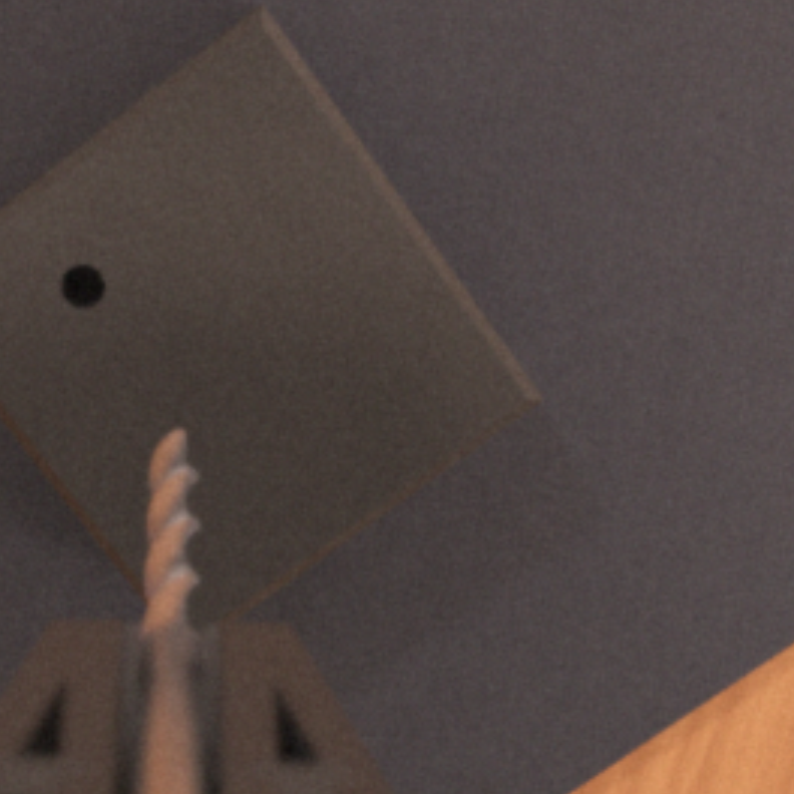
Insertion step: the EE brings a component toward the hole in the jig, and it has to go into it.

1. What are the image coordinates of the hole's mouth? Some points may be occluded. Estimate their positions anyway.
(82, 286)
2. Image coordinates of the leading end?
(174, 451)
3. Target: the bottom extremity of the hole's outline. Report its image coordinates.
(83, 308)
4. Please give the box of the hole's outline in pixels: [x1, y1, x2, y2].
[61, 264, 104, 308]
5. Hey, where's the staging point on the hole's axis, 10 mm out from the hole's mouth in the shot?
(75, 303)
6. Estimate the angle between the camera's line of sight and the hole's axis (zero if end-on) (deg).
8
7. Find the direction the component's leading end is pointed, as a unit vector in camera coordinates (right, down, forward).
[0.02, -0.42, 0.91]
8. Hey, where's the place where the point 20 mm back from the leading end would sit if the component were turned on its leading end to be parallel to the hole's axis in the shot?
(170, 526)
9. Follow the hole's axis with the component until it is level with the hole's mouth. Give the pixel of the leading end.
(179, 358)
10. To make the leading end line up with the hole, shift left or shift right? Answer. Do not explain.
left
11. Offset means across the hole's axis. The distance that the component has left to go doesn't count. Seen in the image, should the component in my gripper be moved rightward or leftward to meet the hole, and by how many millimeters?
Leftward, 7.6 mm
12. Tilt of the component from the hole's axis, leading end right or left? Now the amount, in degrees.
0°
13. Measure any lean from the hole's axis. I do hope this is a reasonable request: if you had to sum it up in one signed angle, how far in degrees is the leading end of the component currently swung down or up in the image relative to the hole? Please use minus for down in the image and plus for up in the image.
+9°
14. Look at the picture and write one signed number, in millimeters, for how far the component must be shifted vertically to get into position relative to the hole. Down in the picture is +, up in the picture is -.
-5.7 mm
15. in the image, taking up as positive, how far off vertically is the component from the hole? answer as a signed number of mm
-5.7 mm
